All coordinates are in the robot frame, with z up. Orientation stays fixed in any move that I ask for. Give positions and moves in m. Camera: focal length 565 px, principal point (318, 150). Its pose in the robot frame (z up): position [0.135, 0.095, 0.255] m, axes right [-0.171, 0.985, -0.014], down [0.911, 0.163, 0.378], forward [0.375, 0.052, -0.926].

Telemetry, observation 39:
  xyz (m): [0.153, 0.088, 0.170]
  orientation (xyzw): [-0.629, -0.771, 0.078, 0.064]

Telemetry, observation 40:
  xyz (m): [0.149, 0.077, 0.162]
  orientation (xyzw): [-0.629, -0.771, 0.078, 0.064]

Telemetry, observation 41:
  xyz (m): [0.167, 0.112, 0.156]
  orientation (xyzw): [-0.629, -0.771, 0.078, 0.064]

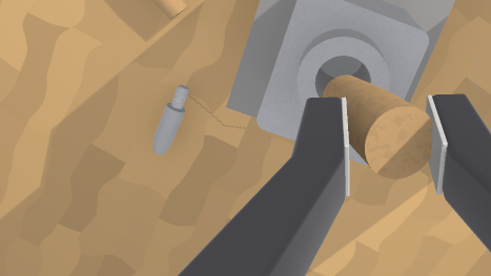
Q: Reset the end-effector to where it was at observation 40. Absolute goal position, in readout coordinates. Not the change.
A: [0.149, 0.077, 0.162]
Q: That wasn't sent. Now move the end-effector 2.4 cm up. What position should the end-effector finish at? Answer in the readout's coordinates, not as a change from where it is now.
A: [0.167, 0.112, 0.180]
